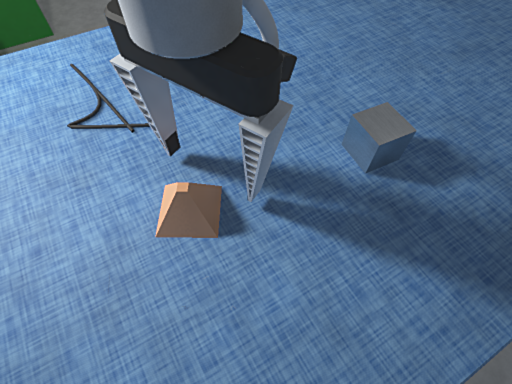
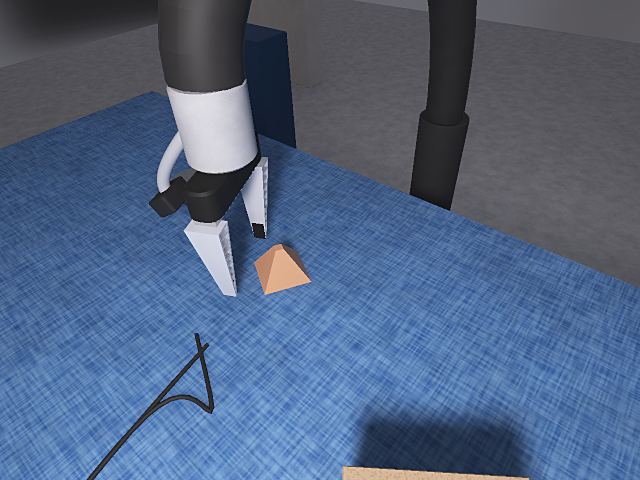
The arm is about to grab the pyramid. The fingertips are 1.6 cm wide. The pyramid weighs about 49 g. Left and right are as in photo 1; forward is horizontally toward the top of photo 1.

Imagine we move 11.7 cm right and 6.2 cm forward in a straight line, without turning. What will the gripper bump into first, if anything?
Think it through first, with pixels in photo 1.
Path of the gripper's tip: [212, 172] to [321, 128]
Height above the table: 1.0 cm to 1.0 cm
After 10.7 cm, a finger hits the steel cube at [364, 128].
Answer: The steel cube
